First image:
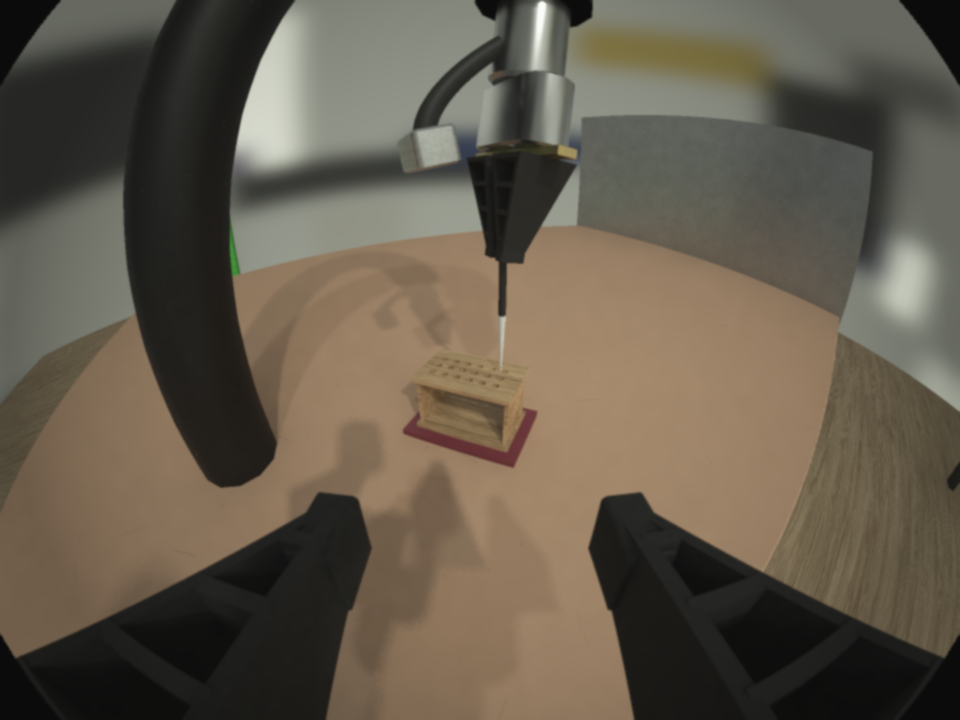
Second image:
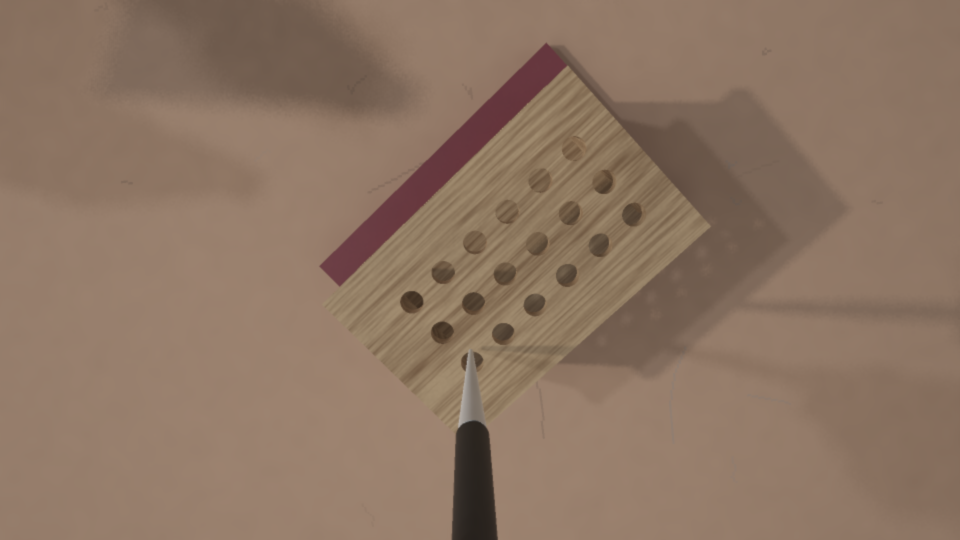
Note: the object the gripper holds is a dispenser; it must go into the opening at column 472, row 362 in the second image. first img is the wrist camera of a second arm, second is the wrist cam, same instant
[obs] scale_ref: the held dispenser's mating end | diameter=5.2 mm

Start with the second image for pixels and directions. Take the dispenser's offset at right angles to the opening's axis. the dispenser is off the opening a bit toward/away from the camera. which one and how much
toward, 3.8 mm
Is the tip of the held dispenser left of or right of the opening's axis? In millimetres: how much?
Left, 0.5 mm
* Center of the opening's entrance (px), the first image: (504, 371)
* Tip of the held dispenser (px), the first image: (500, 370)
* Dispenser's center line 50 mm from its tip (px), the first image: (502, 310)
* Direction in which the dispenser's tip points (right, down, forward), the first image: [0.01, 0.87, 0.49]
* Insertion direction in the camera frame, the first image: [0.00, 0.86, 0.50]
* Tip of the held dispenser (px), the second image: (470, 351)
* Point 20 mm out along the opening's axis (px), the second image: (471, 393)
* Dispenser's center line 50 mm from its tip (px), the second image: (472, 445)
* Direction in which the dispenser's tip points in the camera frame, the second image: [-0.02, -0.18, 0.98]
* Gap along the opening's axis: 2.7 mm
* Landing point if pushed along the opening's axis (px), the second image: (470, 347)
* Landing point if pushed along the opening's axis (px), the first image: (500, 373)
